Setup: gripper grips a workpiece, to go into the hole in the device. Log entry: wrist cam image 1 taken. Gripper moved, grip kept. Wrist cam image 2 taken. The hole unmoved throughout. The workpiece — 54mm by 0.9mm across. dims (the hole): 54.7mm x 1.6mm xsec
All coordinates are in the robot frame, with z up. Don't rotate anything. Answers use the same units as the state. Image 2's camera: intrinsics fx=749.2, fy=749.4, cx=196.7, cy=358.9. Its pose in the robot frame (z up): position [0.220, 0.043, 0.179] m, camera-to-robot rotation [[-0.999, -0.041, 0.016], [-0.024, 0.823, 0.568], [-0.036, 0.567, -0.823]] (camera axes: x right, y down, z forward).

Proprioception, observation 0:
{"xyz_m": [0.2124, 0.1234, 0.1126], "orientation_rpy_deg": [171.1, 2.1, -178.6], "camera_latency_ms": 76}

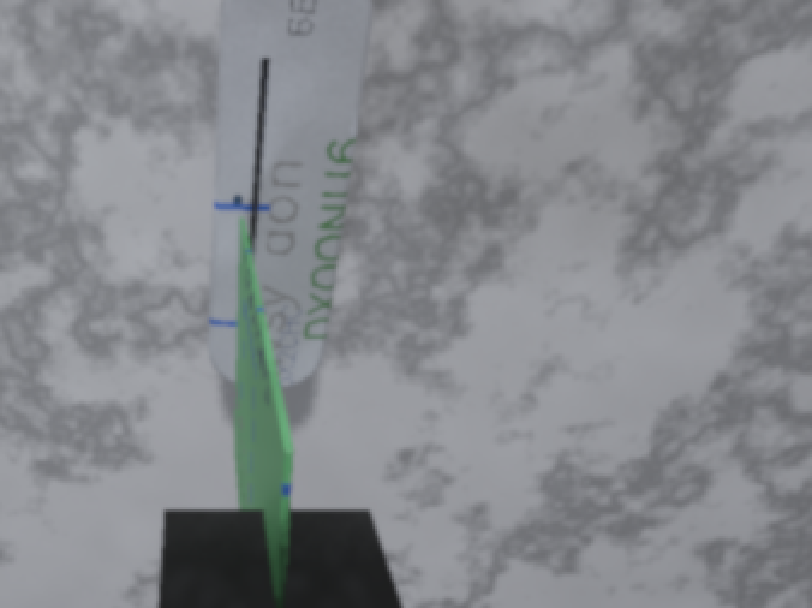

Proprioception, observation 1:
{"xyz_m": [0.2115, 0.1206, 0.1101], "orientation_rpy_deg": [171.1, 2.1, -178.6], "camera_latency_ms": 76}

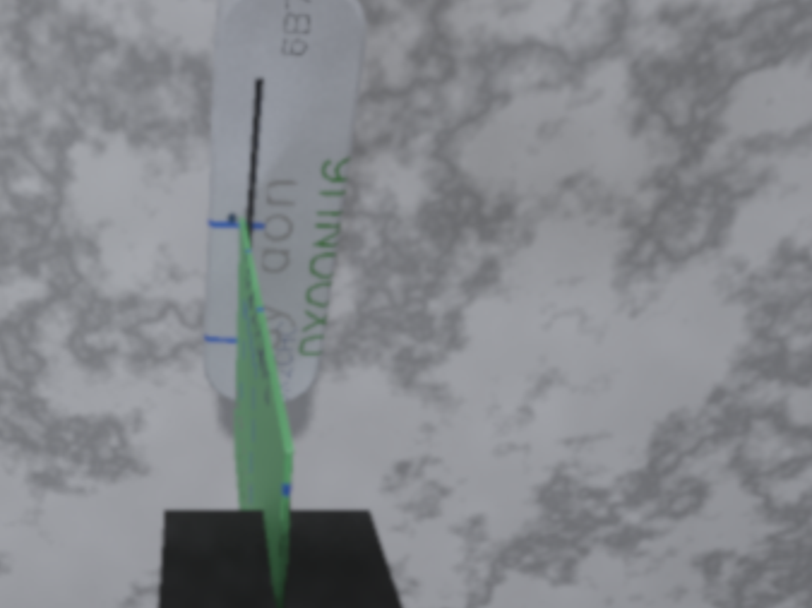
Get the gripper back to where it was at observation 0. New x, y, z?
[0.2124, 0.1234, 0.1126]
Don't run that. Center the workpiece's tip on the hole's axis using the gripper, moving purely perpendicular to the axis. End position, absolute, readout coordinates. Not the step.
[0.2106, 0.0945, 0.1101]
